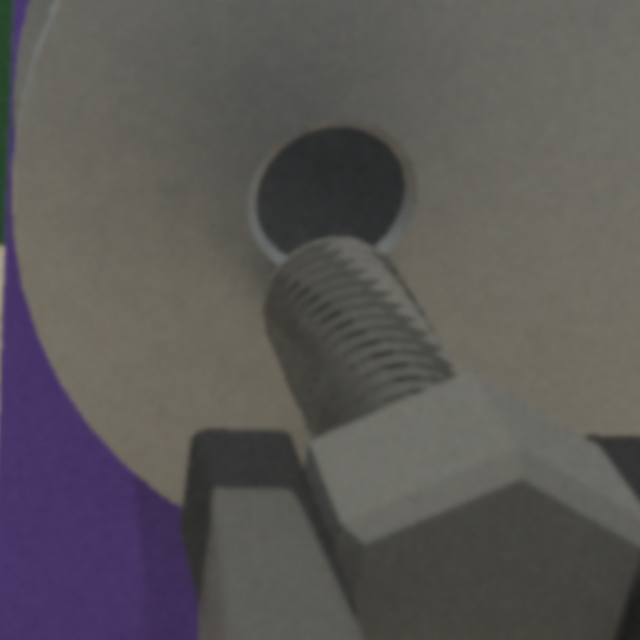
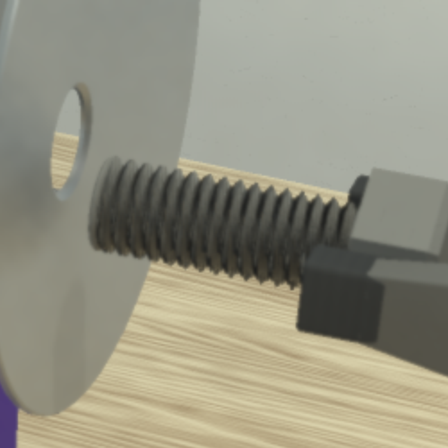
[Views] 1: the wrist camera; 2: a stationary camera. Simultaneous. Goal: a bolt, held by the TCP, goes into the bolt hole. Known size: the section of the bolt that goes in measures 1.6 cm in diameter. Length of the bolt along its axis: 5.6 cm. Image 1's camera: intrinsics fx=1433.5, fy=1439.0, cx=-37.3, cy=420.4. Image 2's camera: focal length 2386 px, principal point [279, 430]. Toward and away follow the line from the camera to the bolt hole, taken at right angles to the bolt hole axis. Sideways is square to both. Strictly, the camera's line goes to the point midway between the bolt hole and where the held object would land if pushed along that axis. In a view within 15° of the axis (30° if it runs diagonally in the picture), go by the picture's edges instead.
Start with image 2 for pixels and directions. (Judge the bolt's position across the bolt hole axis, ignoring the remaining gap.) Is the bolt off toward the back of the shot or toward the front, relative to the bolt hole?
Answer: Toward the back

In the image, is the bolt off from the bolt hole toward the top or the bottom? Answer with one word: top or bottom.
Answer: bottom

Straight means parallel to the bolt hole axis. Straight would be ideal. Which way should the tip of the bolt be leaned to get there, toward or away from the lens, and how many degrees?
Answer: Away from the lens, 3°

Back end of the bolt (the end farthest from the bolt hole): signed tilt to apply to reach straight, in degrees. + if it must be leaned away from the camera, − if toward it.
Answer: -3°

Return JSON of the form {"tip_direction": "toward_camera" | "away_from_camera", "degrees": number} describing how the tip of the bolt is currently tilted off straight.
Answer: {"tip_direction": "toward_camera", "degrees": 3}
